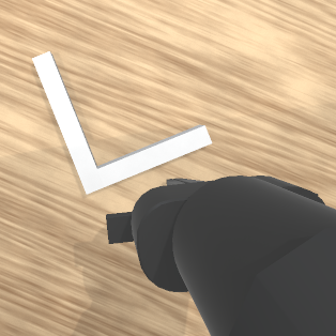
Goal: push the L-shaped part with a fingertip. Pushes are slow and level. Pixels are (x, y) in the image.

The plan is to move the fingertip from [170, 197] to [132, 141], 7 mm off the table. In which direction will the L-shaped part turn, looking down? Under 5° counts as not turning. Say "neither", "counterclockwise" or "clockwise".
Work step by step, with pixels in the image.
In the image, it goes mostly up.
The center of mass is at [106, 136].
The push's line passes right of the center of mass.
Pushing up, right of the center of mass, turns it counterclockwise.
Answer: counterclockwise
